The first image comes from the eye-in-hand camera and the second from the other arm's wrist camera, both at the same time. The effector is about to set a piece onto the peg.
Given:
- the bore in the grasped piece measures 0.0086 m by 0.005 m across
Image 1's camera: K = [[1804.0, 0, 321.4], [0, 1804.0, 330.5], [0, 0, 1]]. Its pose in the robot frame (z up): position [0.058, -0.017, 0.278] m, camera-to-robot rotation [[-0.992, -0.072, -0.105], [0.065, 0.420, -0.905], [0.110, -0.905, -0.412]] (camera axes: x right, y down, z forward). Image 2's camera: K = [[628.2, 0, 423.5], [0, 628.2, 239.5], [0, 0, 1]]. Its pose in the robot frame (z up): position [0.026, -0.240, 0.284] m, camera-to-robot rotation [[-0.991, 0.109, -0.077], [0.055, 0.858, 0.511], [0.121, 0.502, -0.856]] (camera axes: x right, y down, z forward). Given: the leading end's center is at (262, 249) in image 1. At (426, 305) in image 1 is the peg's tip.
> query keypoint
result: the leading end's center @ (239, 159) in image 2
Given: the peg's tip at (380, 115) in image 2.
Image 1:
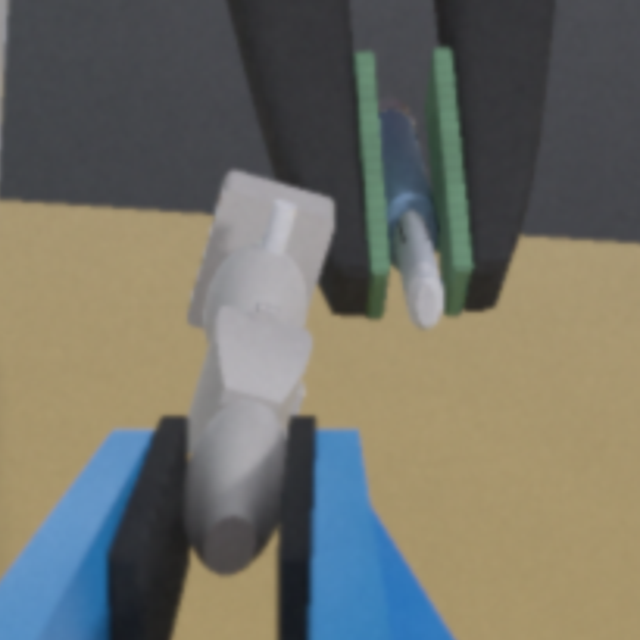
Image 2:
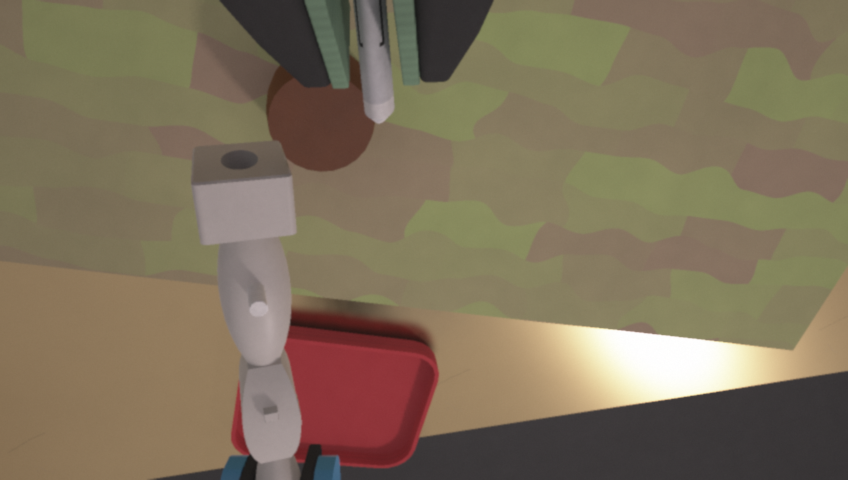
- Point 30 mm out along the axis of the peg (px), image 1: (457, 442)
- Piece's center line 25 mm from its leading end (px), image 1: (254, 323)
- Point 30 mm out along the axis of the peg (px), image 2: (394, 275)
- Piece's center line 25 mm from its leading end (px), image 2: (258, 313)
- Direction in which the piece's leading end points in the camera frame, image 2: [0.01, -0.90, -0.44]
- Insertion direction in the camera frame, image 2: [-0.05, -0.82, -0.57]
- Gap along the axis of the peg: 1.7 mm
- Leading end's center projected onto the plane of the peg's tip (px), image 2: (236, 148)
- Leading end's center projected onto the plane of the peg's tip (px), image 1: (261, 242)
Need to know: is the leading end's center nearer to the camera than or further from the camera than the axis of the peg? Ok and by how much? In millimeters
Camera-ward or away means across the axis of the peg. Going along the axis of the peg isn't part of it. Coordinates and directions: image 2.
4.7 mm nearer
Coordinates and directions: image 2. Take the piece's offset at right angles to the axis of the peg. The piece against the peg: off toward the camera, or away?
toward the camera
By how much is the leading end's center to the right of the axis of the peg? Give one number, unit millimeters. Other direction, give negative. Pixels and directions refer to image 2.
-20.6
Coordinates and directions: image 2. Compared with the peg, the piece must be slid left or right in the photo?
Right
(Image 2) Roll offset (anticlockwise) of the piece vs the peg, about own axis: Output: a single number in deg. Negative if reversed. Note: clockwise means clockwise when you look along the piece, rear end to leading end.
-18
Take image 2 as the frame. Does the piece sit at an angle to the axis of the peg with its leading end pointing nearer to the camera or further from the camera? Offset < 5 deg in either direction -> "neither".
Further
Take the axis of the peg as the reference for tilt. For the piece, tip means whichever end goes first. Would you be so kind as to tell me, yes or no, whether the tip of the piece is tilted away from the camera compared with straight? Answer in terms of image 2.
Yes
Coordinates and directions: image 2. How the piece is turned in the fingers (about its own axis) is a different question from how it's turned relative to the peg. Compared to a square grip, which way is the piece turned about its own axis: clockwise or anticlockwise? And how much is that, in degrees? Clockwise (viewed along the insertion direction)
17 deg clockwise
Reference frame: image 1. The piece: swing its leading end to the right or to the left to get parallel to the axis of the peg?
Left
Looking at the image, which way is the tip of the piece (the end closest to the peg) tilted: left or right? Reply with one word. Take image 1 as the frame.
right
